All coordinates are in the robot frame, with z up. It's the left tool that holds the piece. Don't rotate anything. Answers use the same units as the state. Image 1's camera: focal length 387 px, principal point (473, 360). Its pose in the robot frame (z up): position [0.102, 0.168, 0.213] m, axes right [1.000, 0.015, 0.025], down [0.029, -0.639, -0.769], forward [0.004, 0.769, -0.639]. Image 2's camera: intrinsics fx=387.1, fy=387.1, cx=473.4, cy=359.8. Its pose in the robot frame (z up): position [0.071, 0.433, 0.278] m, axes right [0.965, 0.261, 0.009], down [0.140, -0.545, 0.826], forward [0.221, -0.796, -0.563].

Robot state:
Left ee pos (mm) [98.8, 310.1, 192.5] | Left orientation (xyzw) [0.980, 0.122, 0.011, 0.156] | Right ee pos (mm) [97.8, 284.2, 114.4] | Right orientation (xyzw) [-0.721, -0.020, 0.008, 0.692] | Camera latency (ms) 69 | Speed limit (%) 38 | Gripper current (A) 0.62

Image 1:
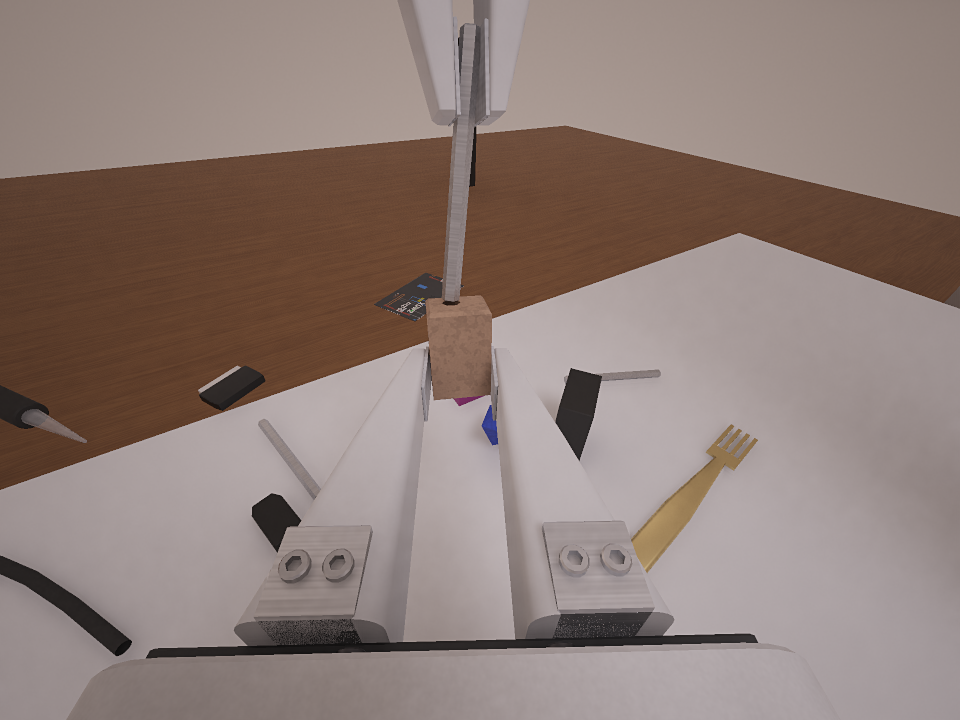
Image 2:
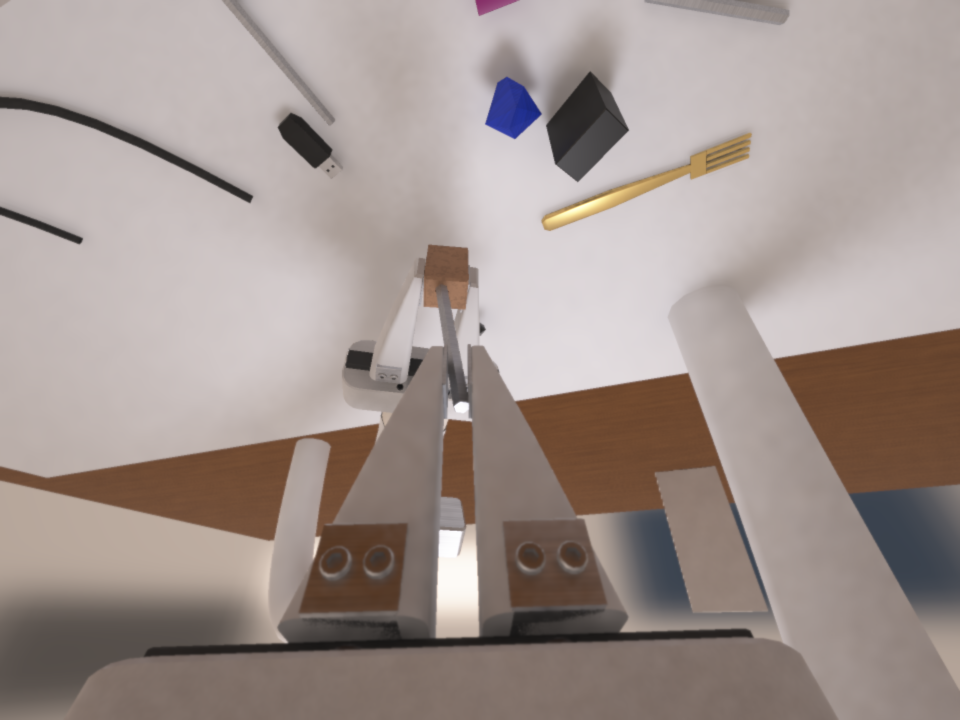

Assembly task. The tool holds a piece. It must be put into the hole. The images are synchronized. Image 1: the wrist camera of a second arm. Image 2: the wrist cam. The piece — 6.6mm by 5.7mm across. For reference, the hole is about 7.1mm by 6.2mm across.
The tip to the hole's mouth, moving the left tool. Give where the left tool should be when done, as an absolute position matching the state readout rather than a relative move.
[99.2, 308.6, 192.3]
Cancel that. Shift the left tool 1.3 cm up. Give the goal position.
[98.8, 310.1, 205.5]
